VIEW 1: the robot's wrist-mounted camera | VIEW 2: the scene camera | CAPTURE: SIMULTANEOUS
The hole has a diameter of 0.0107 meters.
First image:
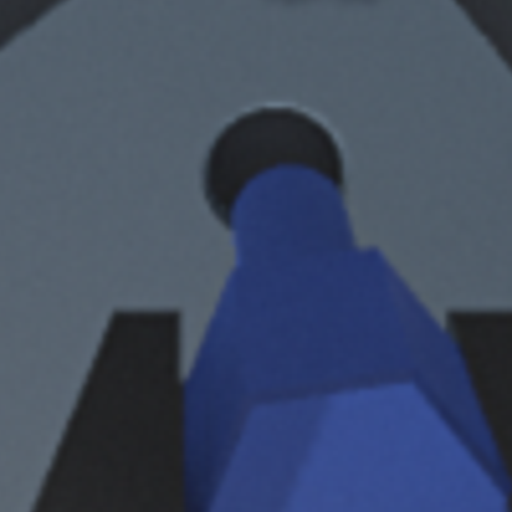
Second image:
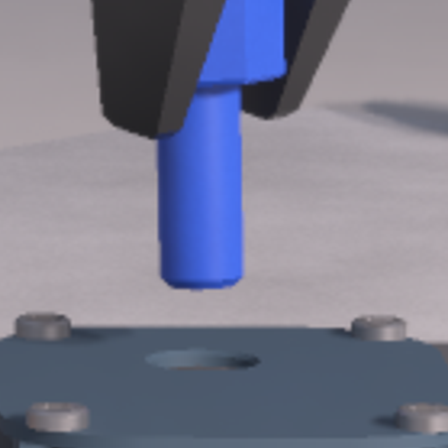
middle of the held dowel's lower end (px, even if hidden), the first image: [288, 216]
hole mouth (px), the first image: [275, 174]
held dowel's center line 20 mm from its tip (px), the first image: [319, 367]
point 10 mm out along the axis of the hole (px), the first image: [285, 242]
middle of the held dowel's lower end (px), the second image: [201, 285]
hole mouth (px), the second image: [202, 360]
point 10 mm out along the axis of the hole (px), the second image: [204, 261]
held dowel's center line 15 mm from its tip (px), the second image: [198, 136]
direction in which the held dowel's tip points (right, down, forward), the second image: [0.01, 0.99, 0.11]
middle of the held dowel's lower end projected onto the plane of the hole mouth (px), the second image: [200, 358]
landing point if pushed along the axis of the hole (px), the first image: [281, 167]
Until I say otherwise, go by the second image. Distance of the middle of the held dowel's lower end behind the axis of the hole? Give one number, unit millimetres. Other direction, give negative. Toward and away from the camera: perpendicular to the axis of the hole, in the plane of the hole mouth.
0.7
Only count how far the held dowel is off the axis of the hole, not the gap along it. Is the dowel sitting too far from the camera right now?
Yes
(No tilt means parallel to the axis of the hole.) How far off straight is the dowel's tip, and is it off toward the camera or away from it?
3°, toward the camera
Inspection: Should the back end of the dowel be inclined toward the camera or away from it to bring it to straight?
The back end should be inclined 3° toward the camera.
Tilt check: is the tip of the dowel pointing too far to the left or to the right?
right
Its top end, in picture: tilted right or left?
left
